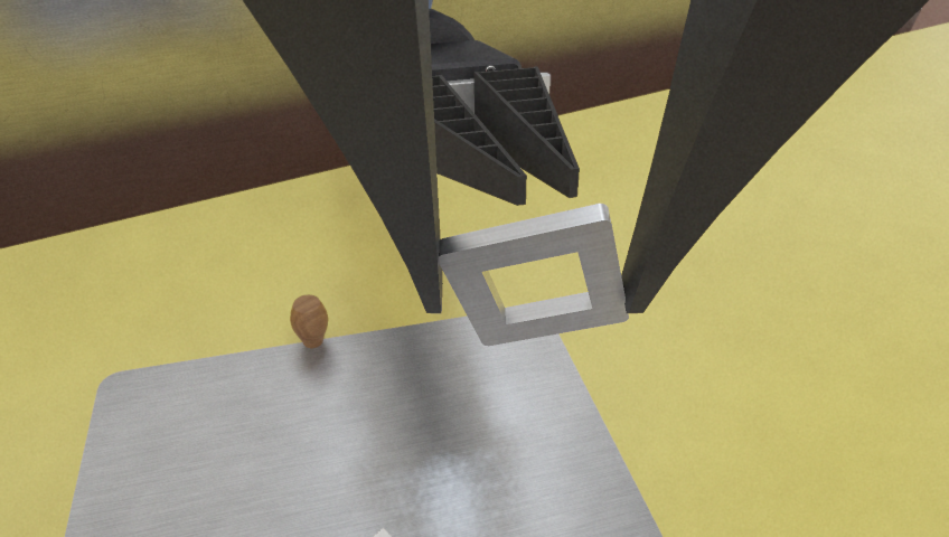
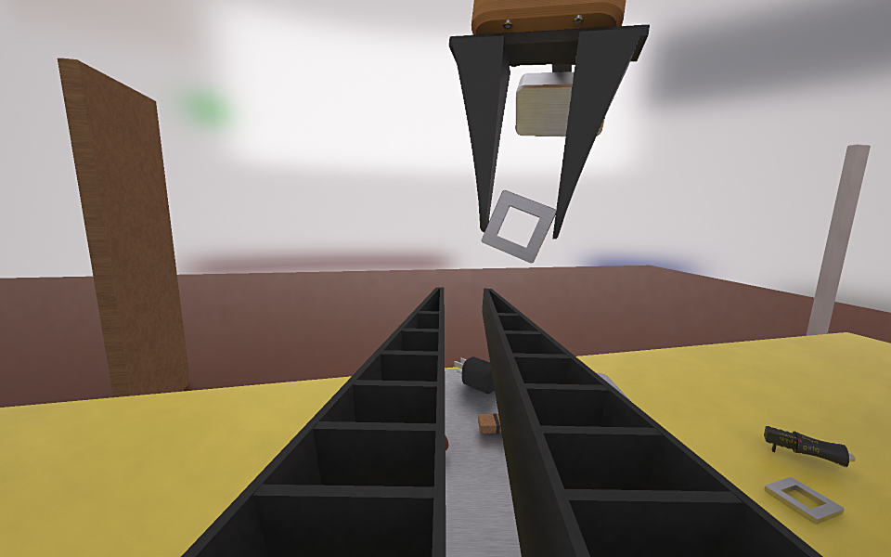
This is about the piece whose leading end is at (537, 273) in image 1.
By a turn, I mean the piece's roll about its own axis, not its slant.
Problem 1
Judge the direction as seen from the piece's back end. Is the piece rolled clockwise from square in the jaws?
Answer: no

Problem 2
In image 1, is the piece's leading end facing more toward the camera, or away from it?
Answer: away

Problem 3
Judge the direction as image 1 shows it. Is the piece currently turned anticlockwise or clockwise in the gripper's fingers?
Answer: anticlockwise

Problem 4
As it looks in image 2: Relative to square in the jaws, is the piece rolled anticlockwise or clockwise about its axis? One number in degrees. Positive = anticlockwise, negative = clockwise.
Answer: -17

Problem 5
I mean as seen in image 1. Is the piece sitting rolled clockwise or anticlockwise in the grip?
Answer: anticlockwise
